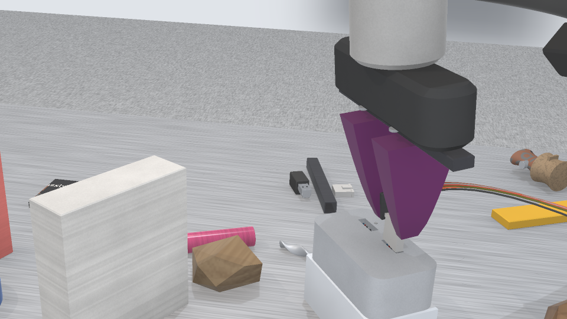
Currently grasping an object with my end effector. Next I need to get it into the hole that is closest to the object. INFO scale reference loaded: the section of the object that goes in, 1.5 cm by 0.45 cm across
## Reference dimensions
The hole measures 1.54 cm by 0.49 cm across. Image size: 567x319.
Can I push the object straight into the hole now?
Not yet. Turn the object 5 deg counterclockwise, as seen from its top. Then guide it straight in.
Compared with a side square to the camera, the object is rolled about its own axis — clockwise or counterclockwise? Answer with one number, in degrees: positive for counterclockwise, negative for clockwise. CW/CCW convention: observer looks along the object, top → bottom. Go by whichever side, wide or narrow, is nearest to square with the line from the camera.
+32
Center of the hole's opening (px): (392, 245)
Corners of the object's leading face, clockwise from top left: (382, 238), (389, 237), (402, 251), (395, 252)
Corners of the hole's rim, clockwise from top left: (381, 240), (388, 238), (403, 251), (396, 253)
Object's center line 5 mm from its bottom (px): (393, 237)
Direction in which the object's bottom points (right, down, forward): [-0.06, 0.91, 0.41]
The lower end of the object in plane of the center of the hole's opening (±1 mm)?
Yes
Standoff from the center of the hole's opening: 0 mm
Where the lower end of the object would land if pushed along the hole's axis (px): (392, 245)
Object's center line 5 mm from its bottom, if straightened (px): (393, 237)
